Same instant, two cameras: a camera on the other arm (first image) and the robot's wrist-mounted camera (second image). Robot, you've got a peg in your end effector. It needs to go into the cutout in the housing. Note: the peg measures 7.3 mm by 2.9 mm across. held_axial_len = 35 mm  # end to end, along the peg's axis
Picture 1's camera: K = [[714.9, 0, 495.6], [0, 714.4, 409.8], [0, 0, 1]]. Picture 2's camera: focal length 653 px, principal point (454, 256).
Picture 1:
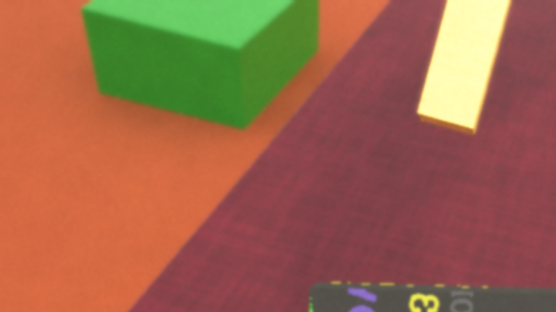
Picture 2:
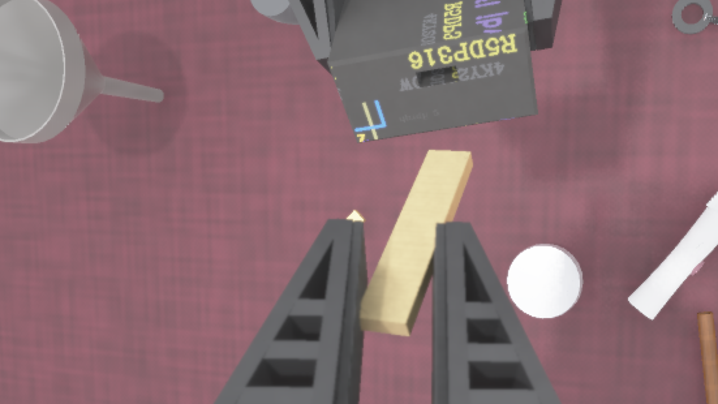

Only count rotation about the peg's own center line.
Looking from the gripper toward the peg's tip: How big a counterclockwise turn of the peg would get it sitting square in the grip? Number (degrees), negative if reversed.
-12.9
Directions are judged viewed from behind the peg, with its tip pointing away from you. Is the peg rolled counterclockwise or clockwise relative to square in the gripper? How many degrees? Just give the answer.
Counterclockwise, 12.9°
